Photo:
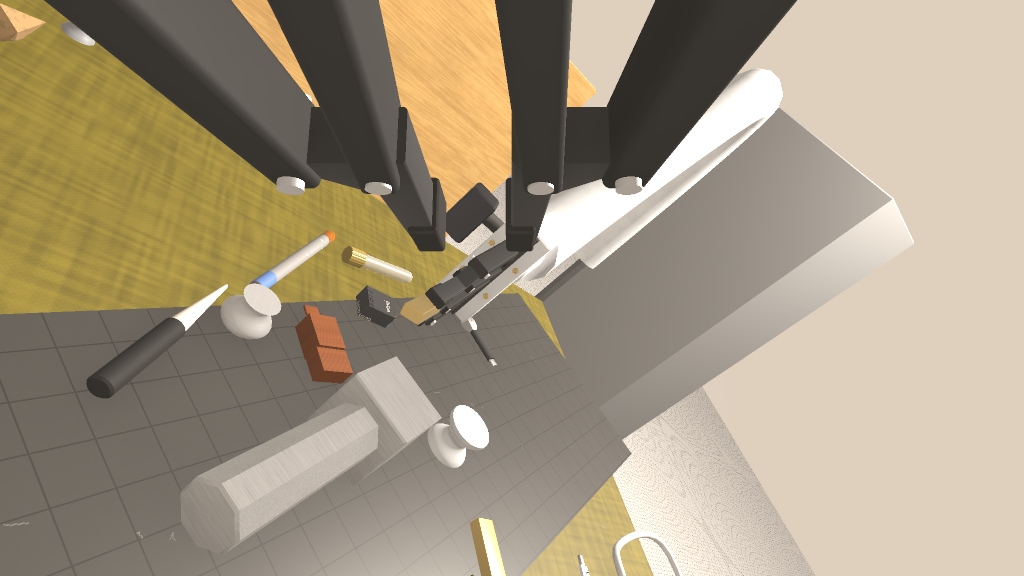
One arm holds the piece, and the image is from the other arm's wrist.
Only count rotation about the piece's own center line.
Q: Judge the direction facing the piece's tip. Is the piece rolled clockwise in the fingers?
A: no
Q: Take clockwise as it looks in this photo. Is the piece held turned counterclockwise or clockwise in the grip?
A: counterclockwise
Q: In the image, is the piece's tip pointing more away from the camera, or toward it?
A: toward
